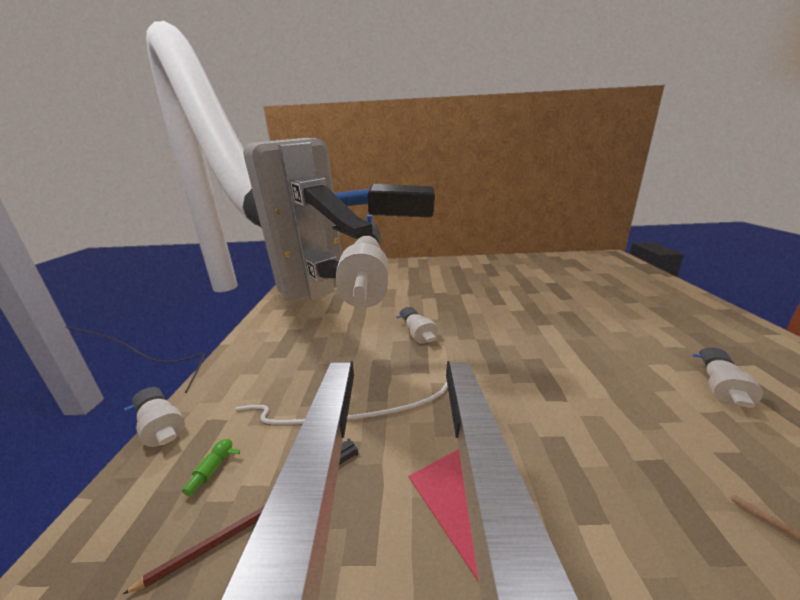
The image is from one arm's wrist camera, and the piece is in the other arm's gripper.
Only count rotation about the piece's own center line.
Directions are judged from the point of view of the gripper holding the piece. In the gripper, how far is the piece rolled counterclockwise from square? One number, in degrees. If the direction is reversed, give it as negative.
+6
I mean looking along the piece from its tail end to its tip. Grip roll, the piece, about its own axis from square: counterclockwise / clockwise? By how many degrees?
Counterclockwise, 6°
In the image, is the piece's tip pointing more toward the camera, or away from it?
Toward
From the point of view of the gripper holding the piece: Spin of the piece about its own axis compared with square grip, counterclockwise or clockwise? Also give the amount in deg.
Counterclockwise, 6°
